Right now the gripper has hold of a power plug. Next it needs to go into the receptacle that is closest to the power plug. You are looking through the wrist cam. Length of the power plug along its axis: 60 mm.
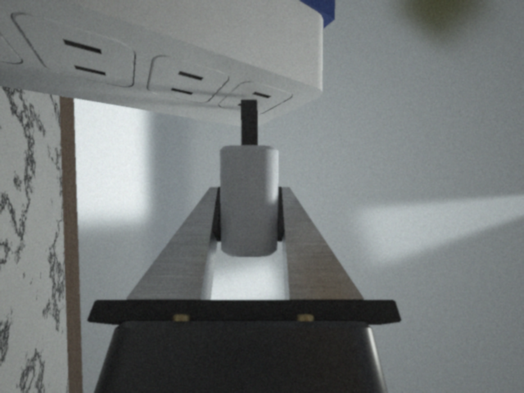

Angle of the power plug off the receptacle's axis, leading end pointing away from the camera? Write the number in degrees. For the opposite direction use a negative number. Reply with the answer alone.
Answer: -4
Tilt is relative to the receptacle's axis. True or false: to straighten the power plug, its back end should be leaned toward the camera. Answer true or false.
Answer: true
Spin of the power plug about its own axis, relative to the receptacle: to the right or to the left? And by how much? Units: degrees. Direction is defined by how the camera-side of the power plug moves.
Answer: 32 degrees left
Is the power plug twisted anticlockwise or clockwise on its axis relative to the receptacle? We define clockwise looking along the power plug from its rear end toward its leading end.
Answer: Anticlockwise
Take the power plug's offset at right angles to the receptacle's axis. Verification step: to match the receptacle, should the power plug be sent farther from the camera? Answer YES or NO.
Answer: NO
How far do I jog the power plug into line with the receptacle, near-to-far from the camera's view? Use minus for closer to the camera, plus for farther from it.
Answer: -2.9 mm
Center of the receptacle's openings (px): (253, 100)
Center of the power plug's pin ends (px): (250, 105)
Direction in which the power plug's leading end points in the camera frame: [0.00, -0.99, -0.10]
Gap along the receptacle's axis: 0.6 mm
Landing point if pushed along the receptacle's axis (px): (250, 103)
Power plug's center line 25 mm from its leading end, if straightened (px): (250, 165)
